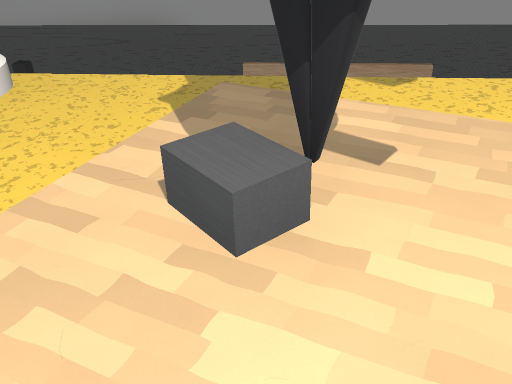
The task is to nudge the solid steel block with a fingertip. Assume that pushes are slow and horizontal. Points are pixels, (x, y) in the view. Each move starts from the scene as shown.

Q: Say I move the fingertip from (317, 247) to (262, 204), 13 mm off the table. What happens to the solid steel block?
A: It slides along with almost no turn.

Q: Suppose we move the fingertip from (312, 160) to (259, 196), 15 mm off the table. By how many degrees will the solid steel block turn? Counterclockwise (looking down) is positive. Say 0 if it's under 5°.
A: -35

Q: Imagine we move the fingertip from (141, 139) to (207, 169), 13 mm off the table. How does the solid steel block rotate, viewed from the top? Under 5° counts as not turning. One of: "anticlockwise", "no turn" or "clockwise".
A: no turn

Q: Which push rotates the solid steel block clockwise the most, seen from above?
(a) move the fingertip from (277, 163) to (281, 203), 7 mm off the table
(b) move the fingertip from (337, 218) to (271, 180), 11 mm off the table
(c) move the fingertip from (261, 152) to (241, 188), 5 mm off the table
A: (a)
